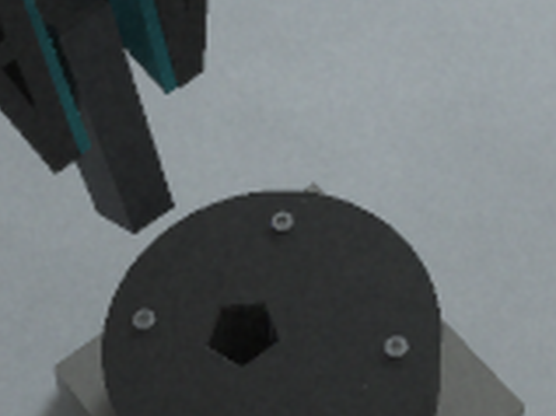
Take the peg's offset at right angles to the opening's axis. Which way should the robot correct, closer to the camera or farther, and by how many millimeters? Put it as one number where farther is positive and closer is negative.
-6.0 mm
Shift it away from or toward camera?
Toward
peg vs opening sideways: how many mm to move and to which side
10.0 mm, right
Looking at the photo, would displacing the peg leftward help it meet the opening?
No
